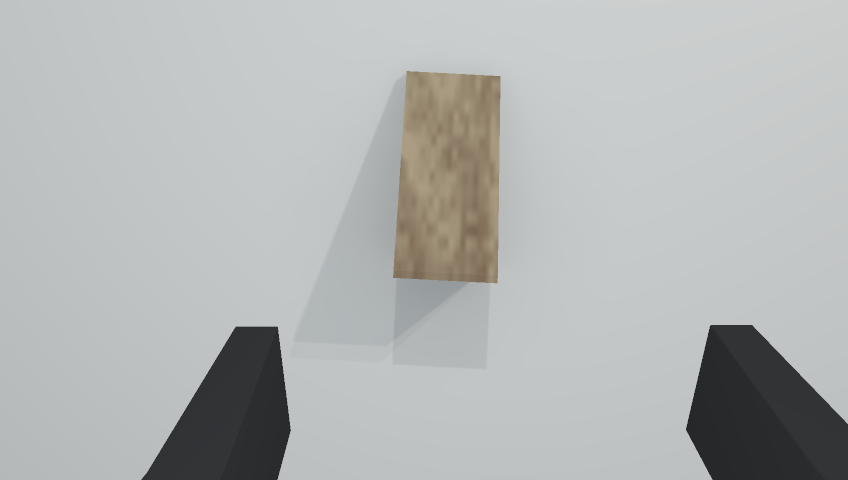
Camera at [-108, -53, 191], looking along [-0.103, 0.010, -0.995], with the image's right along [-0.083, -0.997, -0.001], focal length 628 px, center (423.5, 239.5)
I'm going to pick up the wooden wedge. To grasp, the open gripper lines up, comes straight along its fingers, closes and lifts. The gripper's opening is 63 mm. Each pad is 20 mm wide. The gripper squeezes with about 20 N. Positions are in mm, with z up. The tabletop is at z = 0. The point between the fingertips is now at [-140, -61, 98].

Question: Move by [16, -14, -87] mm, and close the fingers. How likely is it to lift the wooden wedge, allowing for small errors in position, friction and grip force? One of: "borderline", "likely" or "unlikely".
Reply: borderline

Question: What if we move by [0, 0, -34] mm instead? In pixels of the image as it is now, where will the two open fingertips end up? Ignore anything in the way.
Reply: [319, 327] and [625, 326]

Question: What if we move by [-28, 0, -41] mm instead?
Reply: [339, 442] and [621, 442]

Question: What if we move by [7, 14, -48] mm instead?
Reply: [268, 286] and [544, 285]

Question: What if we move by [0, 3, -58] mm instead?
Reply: [325, 305] and [582, 304]

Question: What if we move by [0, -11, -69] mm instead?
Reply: [385, 292] and [626, 291]
